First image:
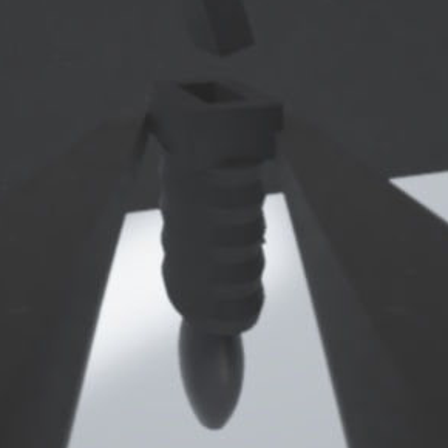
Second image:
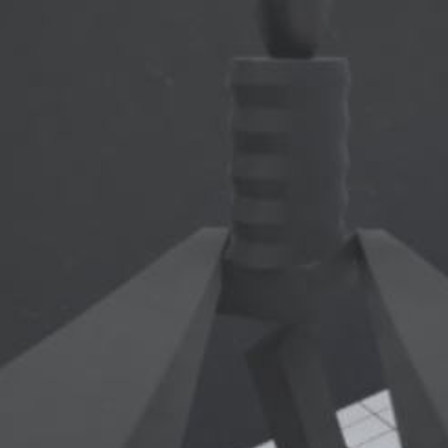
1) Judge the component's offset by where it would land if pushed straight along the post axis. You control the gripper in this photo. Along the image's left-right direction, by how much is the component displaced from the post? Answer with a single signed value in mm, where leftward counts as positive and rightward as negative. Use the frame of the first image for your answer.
+5.3 mm
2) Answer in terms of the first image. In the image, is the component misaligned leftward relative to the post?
Yes
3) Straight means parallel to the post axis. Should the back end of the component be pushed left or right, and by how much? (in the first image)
Right, 18°
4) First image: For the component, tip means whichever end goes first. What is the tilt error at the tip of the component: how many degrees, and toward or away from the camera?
4° away from the camera
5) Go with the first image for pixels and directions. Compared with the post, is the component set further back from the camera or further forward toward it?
Further forward
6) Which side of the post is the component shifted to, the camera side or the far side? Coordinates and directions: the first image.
The camera side, 3.4 mm.
